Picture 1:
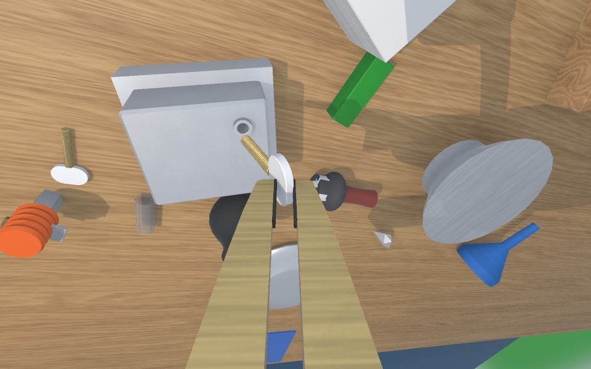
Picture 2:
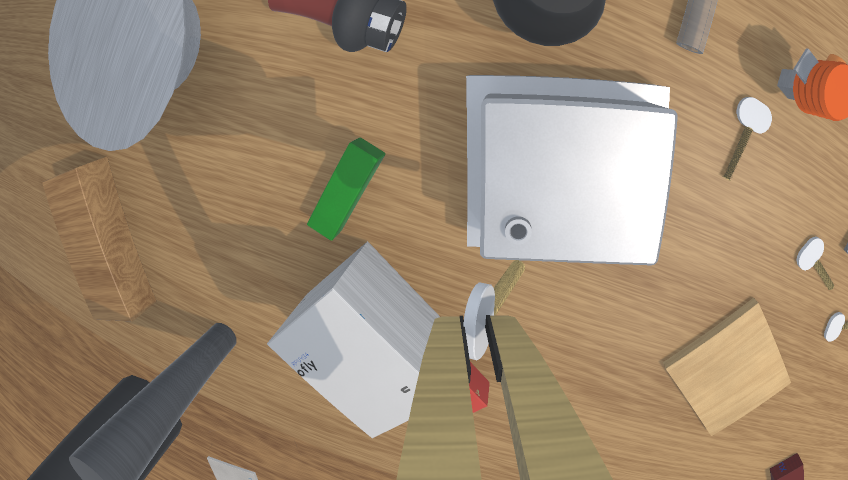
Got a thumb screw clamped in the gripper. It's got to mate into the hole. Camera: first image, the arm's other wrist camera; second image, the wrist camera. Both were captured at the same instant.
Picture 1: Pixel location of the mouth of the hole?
[243, 128]
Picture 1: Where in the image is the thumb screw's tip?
[245, 139]
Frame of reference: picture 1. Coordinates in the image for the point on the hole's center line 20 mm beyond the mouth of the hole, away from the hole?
[246, 148]
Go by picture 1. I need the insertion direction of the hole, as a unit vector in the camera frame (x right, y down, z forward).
[-0.21, -0.61, 0.77]
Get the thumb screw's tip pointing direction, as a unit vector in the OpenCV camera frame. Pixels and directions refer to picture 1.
[-0.49, -0.54, 0.68]
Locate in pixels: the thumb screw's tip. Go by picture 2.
[518, 266]
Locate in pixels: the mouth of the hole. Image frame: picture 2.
[518, 232]
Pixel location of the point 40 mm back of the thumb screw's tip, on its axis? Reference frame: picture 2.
[472, 332]
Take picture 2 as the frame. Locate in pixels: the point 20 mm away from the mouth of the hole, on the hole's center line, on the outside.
[519, 255]
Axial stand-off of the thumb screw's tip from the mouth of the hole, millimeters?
19.6 mm
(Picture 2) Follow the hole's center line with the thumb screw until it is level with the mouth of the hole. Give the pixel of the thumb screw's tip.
[517, 243]
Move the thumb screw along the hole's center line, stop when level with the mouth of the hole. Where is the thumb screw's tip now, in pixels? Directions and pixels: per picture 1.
[242, 121]
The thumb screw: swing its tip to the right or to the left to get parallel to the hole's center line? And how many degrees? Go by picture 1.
Right, 17°
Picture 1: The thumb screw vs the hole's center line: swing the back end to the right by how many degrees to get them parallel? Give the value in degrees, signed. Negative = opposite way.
-17
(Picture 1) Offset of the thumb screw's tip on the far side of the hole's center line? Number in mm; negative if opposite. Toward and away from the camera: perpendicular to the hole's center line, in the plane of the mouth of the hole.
-4.3
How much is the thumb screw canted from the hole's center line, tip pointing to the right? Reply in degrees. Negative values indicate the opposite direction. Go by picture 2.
17
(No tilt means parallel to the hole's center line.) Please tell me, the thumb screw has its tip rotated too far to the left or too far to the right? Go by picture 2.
Too far to the right.
